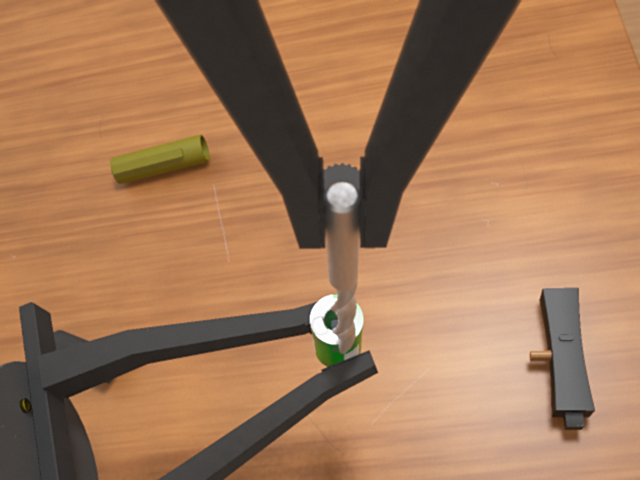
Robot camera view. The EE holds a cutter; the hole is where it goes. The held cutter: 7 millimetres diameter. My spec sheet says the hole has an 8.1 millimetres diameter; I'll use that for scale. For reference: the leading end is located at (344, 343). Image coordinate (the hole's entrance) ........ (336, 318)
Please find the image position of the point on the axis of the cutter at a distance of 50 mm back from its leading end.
(343, 269)

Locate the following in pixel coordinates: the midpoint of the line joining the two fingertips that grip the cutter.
(342, 227)

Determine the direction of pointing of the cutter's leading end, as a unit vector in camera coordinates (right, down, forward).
[0.04, 0.48, 0.87]

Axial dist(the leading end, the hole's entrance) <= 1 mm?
Yes

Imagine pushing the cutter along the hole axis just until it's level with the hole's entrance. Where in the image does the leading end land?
(344, 343)

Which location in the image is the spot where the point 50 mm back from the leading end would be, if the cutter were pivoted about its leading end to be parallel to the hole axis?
(343, 269)

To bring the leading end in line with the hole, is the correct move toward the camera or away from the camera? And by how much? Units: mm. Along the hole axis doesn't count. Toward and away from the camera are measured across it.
Away, 7.9 mm

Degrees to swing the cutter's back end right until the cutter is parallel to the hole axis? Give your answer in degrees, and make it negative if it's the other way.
0

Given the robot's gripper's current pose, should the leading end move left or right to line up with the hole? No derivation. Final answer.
Left

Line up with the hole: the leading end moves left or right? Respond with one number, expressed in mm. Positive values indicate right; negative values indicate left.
-2.1

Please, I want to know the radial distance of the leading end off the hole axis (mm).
8.2 mm
